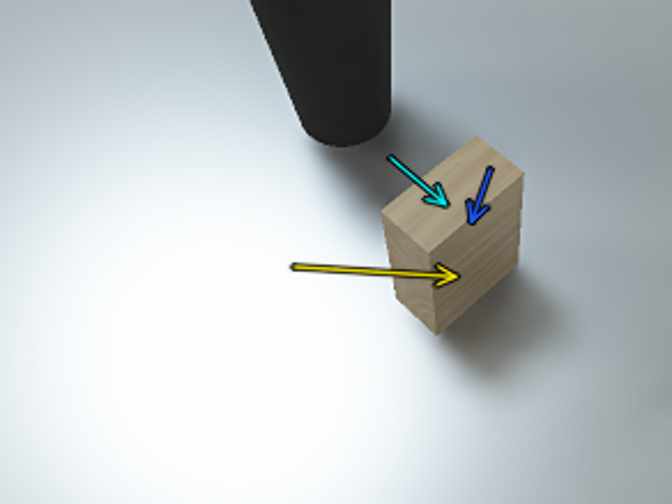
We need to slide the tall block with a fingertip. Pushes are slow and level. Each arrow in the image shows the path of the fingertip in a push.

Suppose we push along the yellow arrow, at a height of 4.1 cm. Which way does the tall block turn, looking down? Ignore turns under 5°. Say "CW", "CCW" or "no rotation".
CCW

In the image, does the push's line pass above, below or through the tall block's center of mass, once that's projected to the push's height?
Below it

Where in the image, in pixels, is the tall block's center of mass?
(455, 239)

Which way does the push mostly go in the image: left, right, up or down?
right

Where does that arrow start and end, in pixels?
From (293, 266) to (455, 276)
